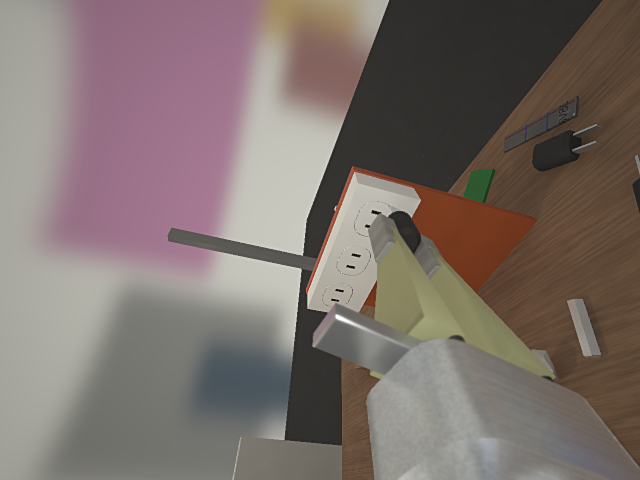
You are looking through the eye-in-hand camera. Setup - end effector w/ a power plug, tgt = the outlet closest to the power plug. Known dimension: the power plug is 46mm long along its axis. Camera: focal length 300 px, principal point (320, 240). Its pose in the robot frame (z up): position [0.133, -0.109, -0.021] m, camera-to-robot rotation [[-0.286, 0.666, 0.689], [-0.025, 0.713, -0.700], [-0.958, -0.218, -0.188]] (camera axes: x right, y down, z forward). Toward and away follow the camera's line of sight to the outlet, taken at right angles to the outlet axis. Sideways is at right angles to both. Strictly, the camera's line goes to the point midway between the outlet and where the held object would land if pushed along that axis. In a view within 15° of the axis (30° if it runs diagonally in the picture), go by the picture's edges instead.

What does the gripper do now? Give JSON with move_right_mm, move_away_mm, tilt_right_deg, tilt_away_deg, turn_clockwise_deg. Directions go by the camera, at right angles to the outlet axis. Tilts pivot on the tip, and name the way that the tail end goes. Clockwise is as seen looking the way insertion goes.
{"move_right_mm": -12.8, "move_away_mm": 0.6, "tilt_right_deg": 0, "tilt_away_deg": 8, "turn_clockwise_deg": -3}
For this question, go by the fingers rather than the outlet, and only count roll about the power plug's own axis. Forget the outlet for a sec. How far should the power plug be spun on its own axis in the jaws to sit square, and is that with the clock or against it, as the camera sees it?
9 degrees with the clock
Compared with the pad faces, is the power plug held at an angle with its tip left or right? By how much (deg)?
Hard to tell from this view: probably between 20 degrees left and 11 degrees right. A closer look or another angle would help.
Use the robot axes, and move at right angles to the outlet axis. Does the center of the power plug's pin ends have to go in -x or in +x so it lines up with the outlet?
+x
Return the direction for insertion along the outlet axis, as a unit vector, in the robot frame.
[0.17, -0.99, 0.00]
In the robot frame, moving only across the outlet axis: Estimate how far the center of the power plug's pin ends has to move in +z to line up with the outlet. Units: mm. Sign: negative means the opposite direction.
9.5
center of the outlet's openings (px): (373, 219)
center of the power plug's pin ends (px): (390, 216)
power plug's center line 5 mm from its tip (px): (391, 218)
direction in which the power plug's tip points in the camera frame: [0.03, -0.47, 0.88]
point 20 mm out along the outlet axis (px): (377, 235)
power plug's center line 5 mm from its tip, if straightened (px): (392, 219)
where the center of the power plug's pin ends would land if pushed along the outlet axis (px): (389, 213)
